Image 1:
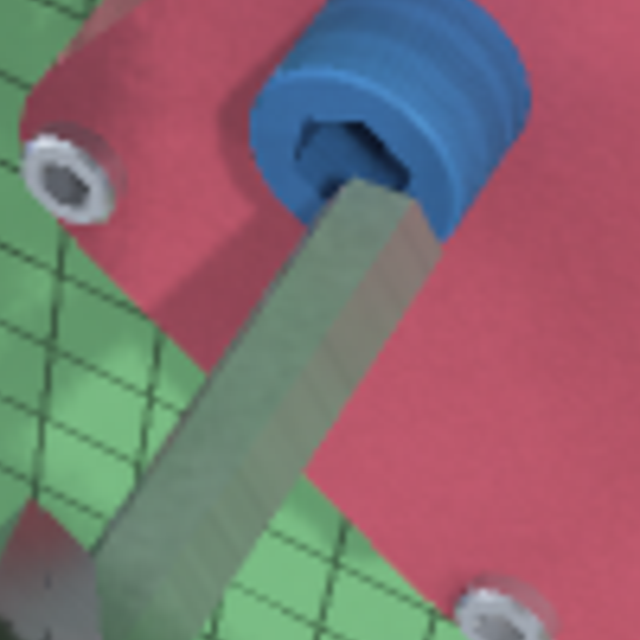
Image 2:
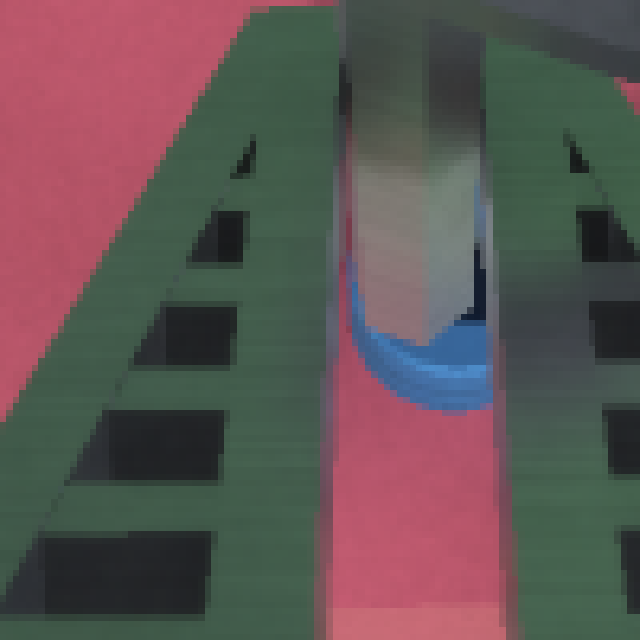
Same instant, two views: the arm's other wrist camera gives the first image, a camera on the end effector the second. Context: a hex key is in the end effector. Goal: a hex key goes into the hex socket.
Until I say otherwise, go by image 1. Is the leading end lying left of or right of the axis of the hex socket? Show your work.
Leading end at [385, 225], hex socket at [351, 170]
Gap along the axis ≈ 2.5 mm
Pushed straight in, it lands at [407, 192]
Its miss has a component of 59.5 px right
Scale that way ≈ 19.62 px/mm
Offset = 59.5 / 19.62 = 3.0 mm
So: Right

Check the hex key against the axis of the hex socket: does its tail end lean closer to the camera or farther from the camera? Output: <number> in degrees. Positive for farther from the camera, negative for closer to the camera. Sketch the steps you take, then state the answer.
If it were straight, the hex key would be seen about 50° from end-on
It's seen about 50° from end-on
Its tail end leans 50 - 50 = 0°
So: 0

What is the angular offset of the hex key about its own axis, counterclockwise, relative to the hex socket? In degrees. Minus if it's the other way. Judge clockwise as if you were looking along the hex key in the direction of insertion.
-20
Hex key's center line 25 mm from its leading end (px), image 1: [155, 574]
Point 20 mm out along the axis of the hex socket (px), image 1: [164, 434]
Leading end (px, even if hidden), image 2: [412, 289]
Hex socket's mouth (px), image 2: [457, 268]
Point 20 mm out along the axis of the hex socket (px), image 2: [468, 153]
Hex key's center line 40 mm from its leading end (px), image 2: [410, 29]
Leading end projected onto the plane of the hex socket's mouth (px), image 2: [412, 302]

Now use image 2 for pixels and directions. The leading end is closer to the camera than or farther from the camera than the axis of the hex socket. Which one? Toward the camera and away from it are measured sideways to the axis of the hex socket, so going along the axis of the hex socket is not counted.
Closer

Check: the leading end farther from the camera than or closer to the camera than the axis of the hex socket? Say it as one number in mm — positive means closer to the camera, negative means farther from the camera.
2.2
